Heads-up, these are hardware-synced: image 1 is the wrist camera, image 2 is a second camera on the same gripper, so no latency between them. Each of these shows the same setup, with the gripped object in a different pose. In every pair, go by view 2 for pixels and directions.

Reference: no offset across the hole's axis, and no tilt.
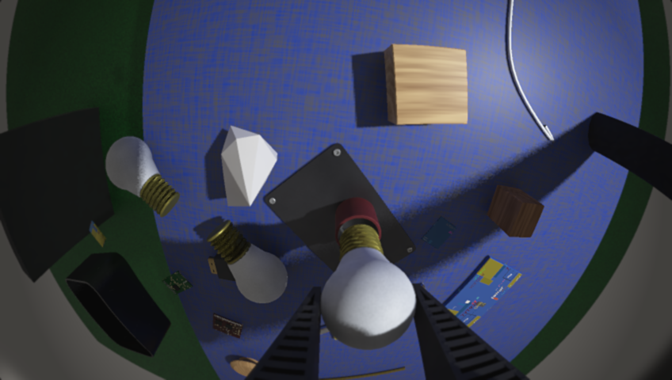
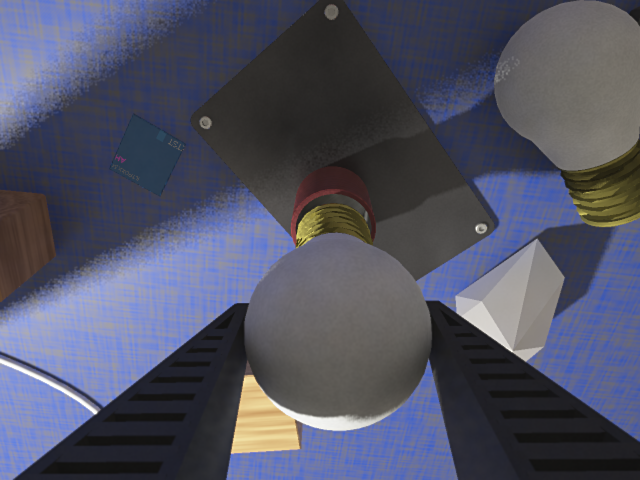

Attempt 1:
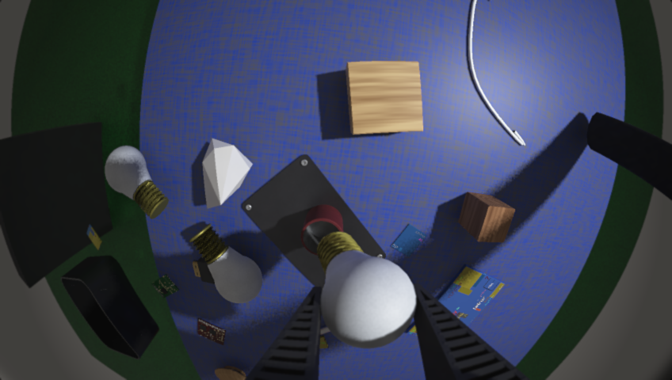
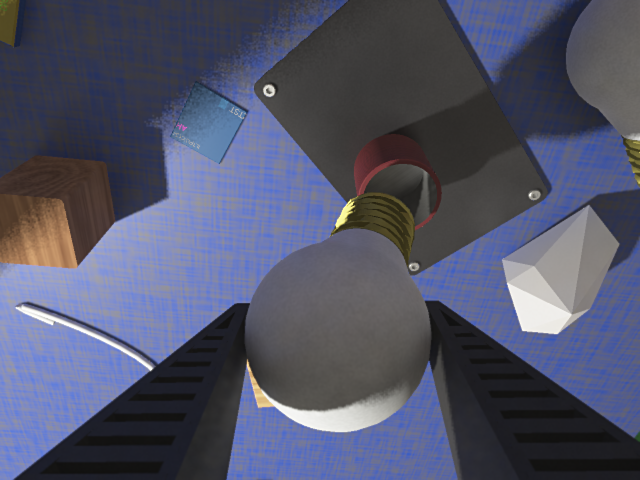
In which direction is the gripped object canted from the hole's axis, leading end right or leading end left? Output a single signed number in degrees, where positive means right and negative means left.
15.7
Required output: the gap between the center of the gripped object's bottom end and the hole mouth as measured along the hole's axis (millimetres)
16.5 mm

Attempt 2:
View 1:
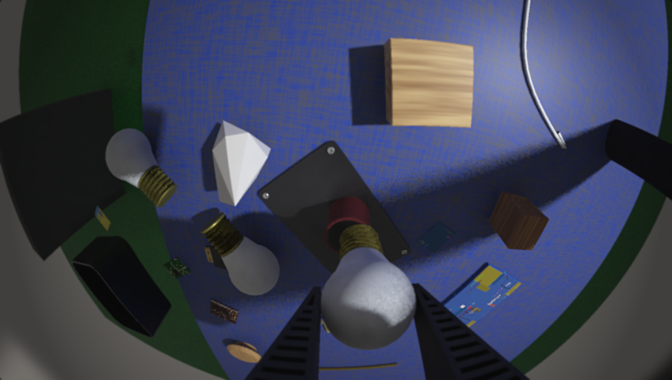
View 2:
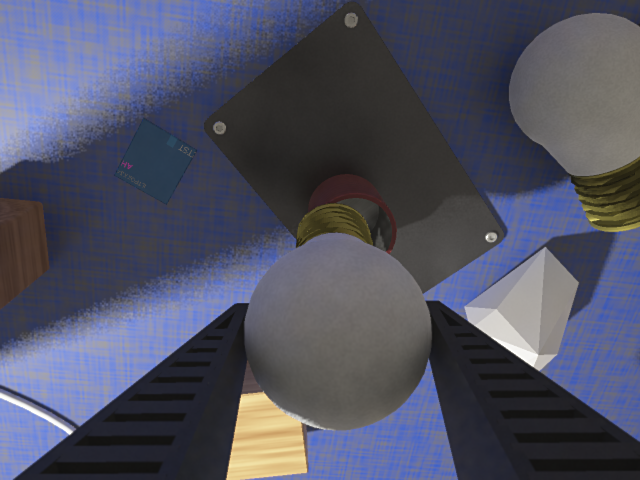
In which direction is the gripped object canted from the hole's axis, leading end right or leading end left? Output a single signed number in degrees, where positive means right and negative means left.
4.8
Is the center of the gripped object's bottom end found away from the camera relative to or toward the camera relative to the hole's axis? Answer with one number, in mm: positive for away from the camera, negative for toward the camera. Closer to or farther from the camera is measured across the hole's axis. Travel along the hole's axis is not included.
-2.5
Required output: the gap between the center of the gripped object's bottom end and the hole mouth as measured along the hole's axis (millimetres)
1.3 mm

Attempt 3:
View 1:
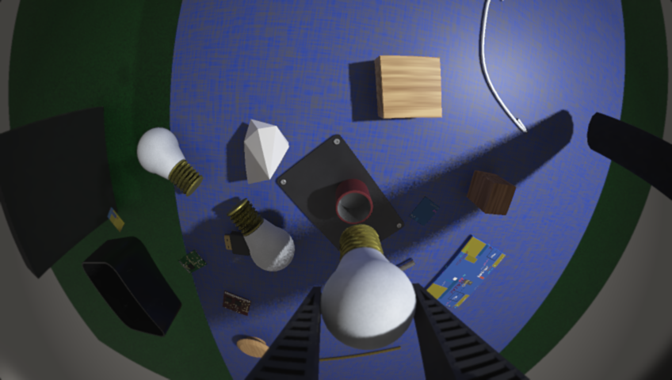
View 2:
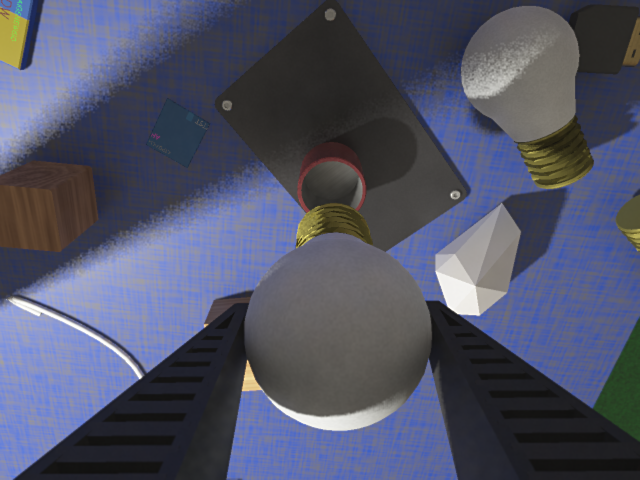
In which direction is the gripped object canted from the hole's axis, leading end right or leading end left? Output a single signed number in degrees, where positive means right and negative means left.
0.0
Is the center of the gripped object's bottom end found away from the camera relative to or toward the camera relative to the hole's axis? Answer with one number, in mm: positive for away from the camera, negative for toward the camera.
0.1
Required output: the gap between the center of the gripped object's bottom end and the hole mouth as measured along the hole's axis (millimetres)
46.6 mm

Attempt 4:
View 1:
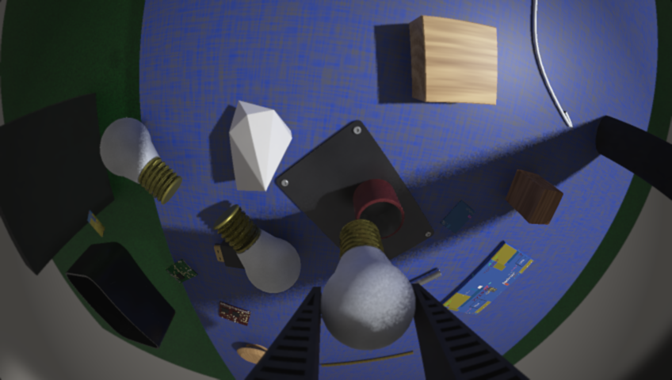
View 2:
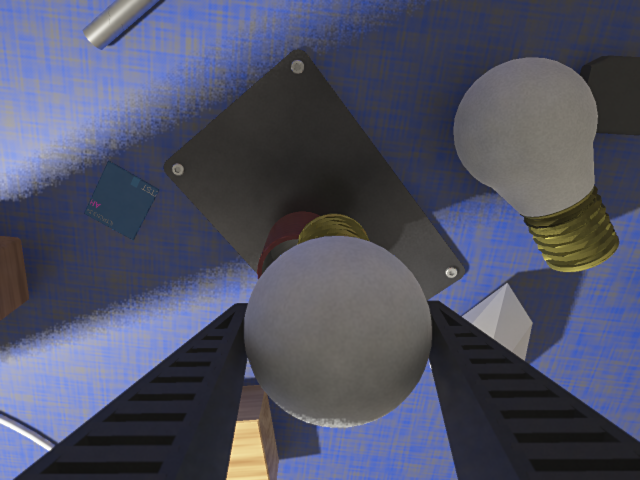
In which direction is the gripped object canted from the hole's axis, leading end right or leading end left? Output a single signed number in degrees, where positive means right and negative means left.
0.0
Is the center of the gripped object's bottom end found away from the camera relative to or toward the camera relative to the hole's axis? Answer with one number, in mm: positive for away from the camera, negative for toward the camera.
-11.6
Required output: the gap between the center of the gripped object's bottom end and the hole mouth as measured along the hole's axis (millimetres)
0.2 mm

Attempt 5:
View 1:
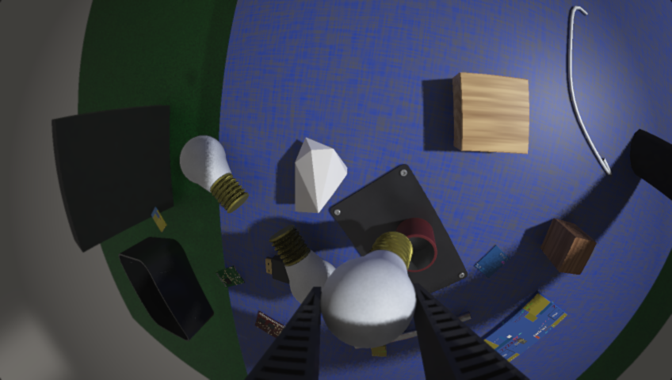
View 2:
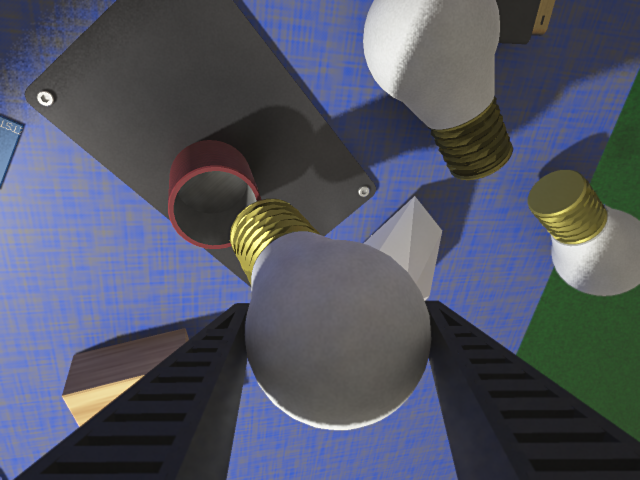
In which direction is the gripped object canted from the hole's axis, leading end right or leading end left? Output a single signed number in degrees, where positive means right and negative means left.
-8.8
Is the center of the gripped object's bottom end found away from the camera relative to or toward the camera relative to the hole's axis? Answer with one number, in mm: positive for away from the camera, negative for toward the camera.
9.1
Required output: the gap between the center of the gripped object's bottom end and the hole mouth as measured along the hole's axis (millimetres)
6.9 mm
